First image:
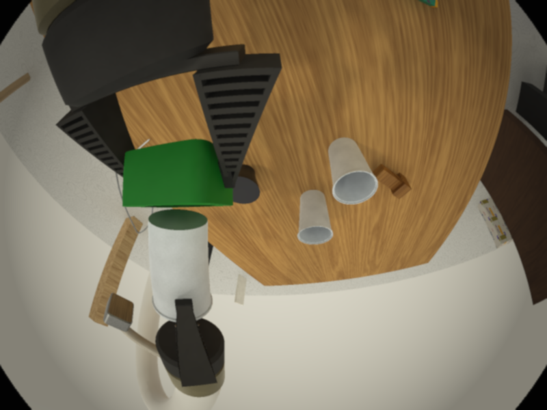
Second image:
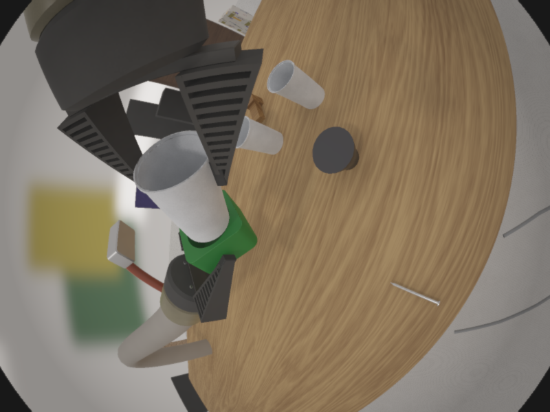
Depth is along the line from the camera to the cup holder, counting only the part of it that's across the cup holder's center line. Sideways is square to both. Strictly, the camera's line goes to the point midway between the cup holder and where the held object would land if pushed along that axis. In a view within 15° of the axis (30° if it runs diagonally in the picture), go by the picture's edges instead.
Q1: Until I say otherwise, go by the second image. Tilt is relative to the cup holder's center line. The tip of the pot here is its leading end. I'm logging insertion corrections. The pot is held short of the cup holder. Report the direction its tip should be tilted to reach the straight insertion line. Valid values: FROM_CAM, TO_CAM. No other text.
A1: TO_CAM
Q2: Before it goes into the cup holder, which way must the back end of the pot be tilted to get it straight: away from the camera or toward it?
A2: The back end must be tilted 16° away from the camera.
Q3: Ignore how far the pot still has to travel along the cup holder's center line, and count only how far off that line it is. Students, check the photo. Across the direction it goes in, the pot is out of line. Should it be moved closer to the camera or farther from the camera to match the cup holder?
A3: Farther
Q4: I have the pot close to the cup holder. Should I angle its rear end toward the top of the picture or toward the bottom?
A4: Bottom
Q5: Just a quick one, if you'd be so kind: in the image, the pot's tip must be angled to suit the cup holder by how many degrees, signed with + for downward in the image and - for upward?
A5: -9°
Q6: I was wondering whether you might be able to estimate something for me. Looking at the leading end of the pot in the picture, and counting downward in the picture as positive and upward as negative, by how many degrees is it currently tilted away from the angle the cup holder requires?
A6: +9°
